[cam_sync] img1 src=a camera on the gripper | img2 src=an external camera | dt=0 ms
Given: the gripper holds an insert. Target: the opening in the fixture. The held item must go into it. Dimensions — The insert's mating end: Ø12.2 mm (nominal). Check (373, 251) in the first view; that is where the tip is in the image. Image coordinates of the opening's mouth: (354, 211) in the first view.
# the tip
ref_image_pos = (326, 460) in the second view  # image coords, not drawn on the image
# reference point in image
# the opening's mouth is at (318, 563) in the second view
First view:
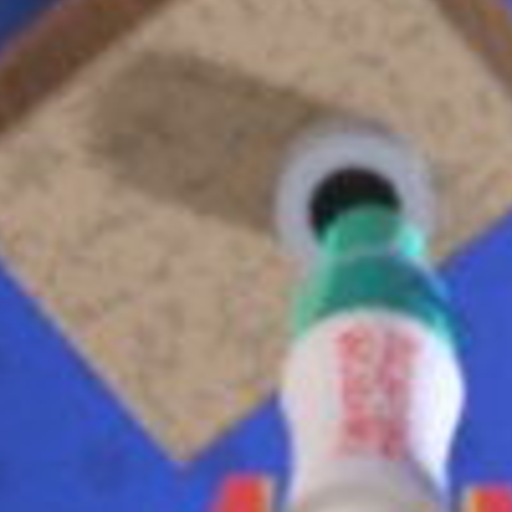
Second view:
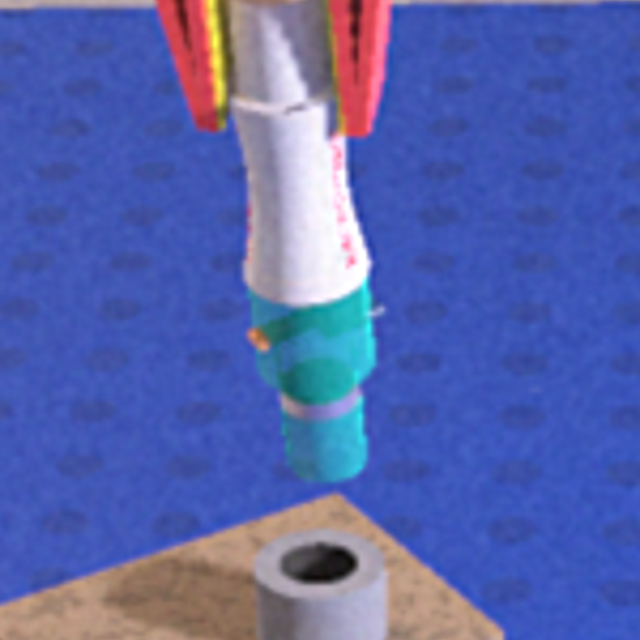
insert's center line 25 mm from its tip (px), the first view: (371, 340)
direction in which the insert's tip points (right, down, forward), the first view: [0.04, -0.29, 0.95]
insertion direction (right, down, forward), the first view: [0.01, -0.17, 0.99]
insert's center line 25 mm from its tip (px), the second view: (313, 333)
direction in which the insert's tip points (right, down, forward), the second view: [0.18, 0.79, 0.59]
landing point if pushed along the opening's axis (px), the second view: (330, 564)
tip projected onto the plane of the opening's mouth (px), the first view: (369, 211)
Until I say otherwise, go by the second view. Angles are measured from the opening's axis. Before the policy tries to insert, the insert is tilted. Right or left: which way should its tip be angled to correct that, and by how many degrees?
Left, 3 degrees
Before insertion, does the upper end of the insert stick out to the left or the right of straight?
left
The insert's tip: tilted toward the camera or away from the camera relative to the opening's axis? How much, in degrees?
7° away
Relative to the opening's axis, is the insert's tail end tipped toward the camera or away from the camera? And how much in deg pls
7° toward
